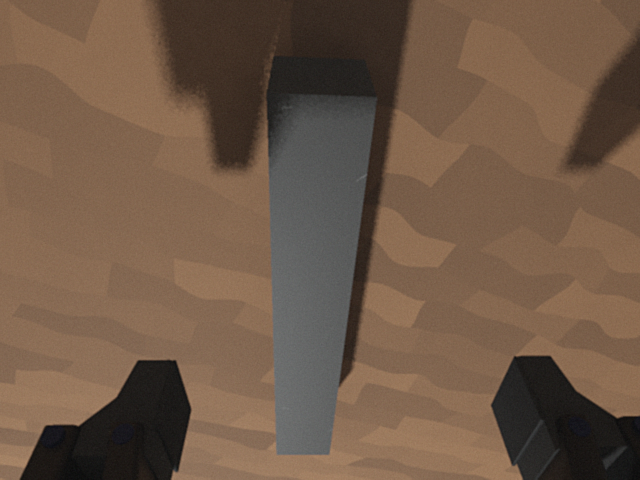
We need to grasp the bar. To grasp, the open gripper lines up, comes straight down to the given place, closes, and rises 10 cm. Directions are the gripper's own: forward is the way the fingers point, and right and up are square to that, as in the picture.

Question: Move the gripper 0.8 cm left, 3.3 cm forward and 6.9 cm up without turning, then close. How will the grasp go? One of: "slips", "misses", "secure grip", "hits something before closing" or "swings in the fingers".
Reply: secure grip

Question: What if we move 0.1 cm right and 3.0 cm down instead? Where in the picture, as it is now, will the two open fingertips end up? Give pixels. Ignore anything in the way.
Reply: (204, 439) and (478, 434)

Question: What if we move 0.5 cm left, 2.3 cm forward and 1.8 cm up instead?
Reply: (172, 280) and (474, 278)
